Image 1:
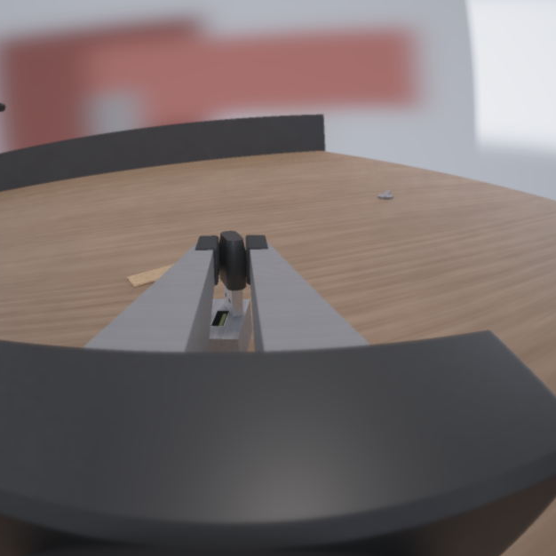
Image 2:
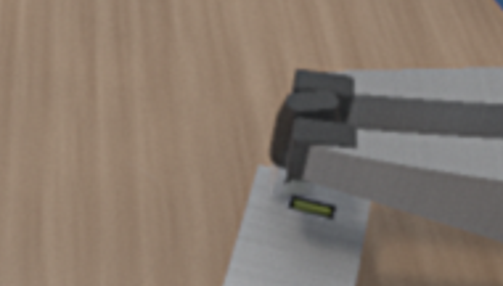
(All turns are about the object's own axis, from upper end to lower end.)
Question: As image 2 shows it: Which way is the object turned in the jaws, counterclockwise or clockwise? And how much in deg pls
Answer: counterclockwise, 17°
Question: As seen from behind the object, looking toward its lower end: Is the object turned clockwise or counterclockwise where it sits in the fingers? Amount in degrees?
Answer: counterclockwise, 17°
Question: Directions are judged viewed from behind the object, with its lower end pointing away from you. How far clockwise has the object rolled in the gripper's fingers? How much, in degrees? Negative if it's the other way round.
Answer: -17
